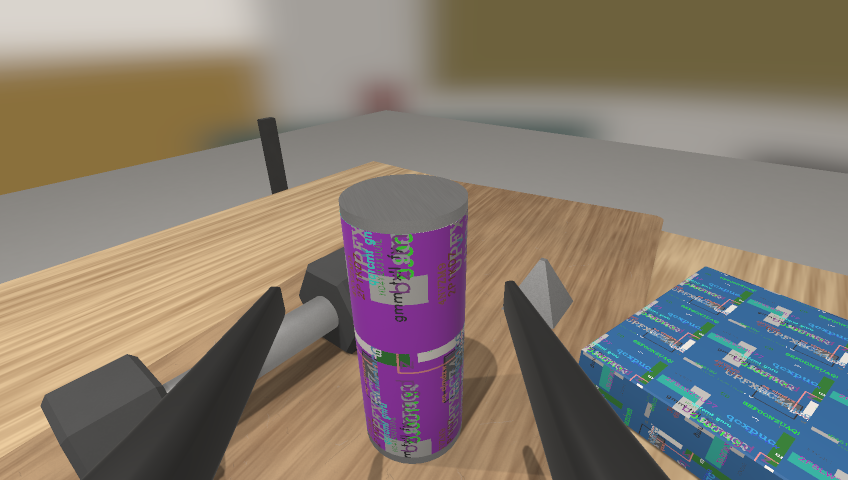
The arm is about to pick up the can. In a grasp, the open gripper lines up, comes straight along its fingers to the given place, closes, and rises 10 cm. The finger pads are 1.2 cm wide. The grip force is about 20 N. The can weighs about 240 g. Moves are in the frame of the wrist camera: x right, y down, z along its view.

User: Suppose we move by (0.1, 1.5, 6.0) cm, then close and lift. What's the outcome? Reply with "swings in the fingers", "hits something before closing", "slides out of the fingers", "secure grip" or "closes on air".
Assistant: secure grip

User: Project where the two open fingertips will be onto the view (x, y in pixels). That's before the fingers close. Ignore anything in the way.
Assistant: (330, 313) and (481, 309)

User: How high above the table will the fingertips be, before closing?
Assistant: 8.0 cm

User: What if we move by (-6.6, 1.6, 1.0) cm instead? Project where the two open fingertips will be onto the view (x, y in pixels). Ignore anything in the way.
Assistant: (96, 343) and (301, 337)

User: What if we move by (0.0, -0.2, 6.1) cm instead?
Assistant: (328, 277) and (478, 273)

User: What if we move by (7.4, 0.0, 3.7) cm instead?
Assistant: (498, 286) and (670, 282)

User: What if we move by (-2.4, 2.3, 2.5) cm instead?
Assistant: (241, 350) and (426, 346)
